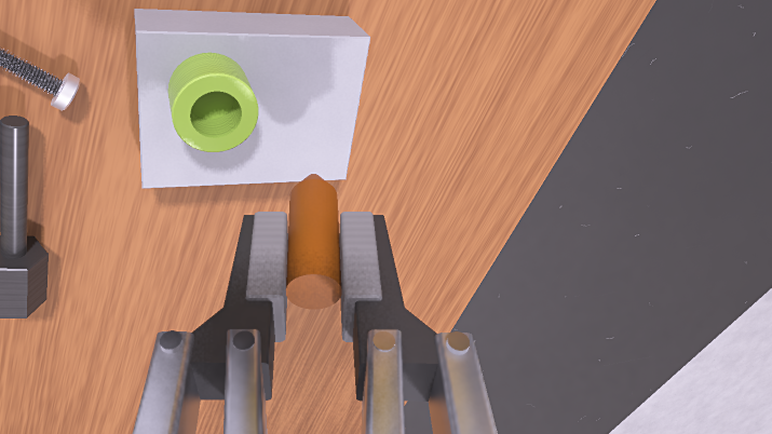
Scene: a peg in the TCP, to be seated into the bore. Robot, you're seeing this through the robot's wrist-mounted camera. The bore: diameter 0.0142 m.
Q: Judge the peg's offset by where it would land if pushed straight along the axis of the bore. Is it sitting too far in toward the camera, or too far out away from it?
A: Too far out away from it
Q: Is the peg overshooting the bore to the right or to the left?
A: right
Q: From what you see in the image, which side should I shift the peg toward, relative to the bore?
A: The left
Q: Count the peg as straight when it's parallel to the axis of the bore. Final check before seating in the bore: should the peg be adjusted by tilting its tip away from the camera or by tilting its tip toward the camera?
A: It should be adjusted by tilting its tip 4° away from the camera.
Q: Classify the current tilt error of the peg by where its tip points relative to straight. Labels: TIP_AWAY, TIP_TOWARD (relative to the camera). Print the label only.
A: TIP_TOWARD
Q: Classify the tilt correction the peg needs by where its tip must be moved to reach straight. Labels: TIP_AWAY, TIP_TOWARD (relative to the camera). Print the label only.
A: TIP_AWAY
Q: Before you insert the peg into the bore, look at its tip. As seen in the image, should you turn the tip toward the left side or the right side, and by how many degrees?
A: The left side, 17 degrees
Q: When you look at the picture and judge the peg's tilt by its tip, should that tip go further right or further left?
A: The tip should go further left.
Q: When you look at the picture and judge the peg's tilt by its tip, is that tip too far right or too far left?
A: The tip is too far right.
